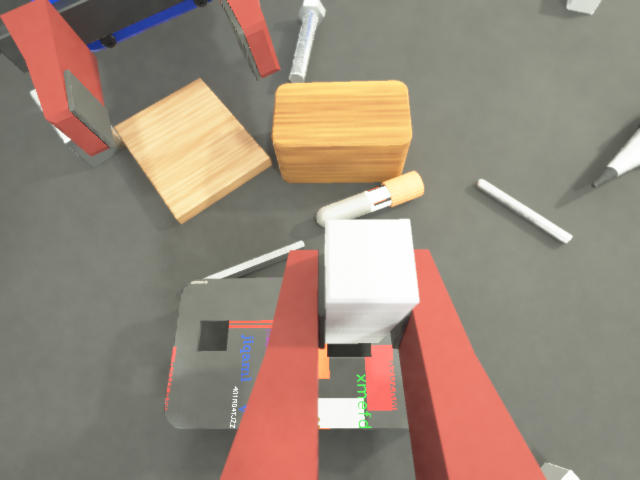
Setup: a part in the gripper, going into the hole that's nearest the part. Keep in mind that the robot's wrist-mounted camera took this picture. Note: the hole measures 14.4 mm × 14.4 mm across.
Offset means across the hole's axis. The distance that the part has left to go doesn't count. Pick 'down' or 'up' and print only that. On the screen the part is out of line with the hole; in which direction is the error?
up
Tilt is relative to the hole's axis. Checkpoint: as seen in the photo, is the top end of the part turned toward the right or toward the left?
right
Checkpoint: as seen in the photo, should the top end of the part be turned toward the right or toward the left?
left
